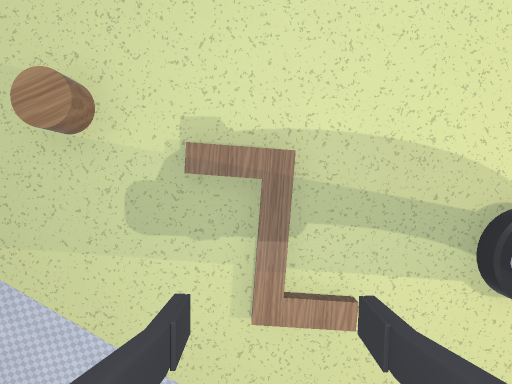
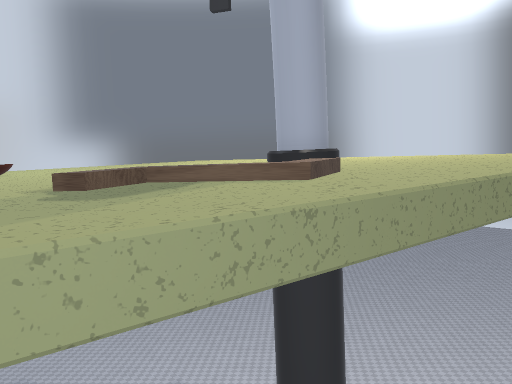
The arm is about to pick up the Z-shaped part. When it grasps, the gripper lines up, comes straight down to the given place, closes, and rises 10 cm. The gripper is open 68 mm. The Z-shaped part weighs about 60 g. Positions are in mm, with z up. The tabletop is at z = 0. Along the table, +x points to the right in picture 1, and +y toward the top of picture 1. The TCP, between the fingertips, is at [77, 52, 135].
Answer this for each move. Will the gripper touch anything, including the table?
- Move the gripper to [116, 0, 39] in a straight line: No
